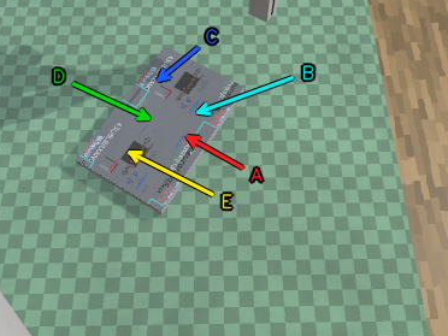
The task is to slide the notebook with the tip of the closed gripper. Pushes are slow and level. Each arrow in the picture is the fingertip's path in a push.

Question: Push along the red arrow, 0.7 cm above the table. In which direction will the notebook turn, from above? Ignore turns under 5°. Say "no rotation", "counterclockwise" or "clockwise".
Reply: no rotation
